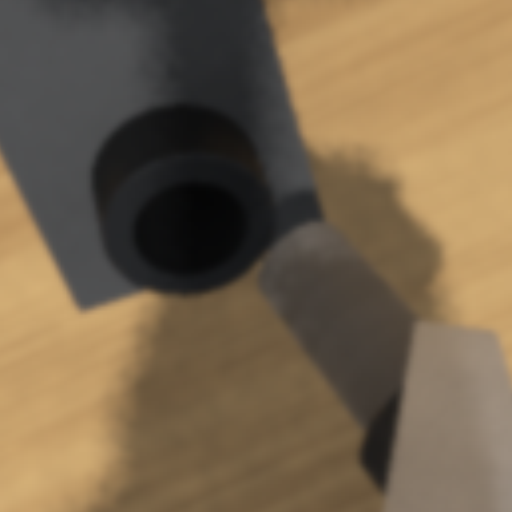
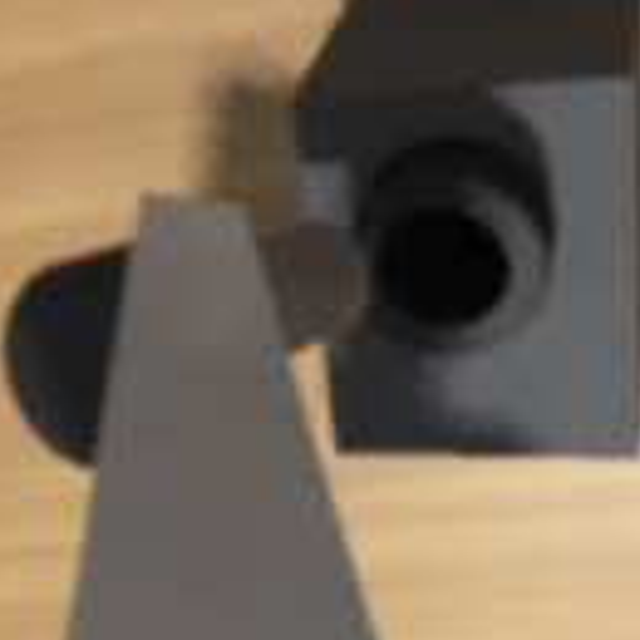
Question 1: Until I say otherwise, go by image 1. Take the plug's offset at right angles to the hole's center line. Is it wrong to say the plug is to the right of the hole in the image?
No

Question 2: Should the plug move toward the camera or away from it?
toward

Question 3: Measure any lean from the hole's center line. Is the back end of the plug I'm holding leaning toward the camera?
No.

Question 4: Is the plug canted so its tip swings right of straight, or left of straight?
Left

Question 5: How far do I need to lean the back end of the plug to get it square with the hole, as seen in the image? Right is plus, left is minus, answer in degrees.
-18°
